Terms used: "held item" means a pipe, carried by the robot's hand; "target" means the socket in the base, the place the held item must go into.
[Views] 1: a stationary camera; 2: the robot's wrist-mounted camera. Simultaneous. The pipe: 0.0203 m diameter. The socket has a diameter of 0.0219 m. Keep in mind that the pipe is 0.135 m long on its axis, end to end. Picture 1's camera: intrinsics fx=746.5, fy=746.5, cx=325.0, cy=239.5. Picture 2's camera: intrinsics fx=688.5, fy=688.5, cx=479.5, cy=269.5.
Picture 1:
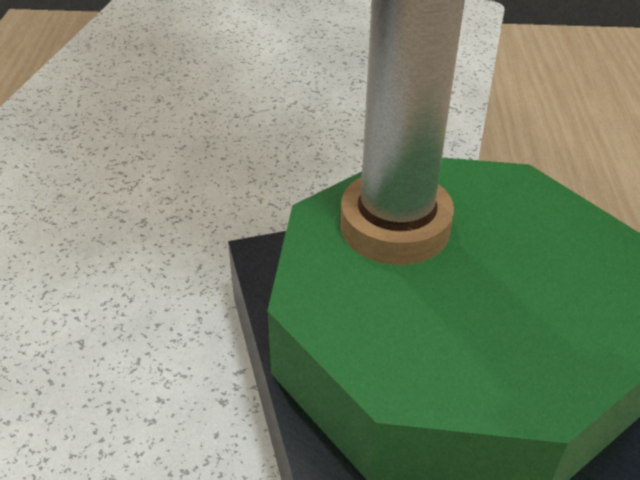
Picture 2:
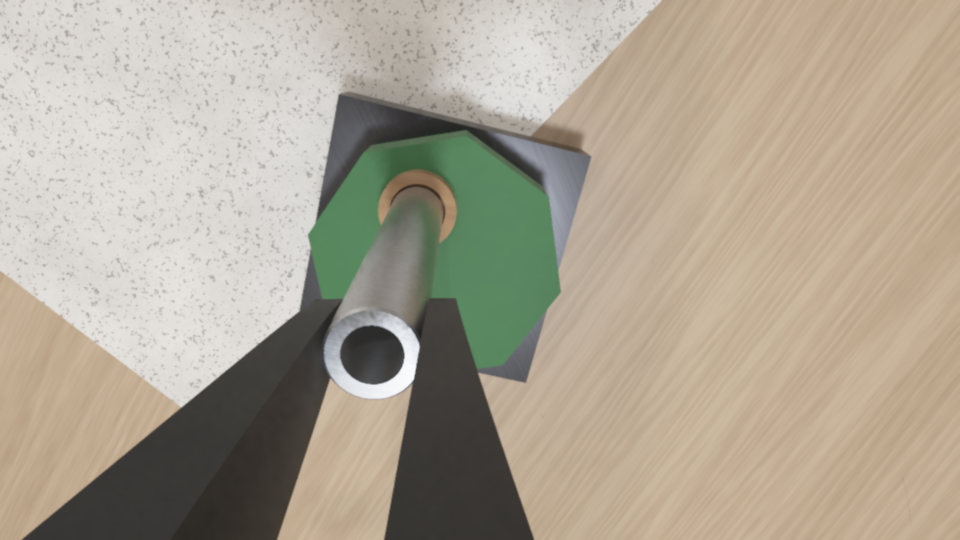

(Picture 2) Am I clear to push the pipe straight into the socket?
Yes. It's lined up and straight, so slide it straight in.
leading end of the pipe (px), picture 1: [398, 196]
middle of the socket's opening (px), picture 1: [397, 204]
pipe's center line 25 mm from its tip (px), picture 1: [405, 118]
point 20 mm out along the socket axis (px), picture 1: [403, 144]
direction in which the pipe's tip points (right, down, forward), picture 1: [-0.01, 0.73, 0.68]
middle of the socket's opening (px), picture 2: [417, 211]
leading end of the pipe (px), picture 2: [416, 213]
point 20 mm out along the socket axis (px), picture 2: [413, 223]
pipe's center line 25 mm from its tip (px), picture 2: [412, 227]
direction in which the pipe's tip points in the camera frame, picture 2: [-0.02, -0.29, 0.96]
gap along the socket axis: 2.7 mm
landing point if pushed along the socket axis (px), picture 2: [417, 211]
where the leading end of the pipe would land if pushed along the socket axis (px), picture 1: [397, 204]
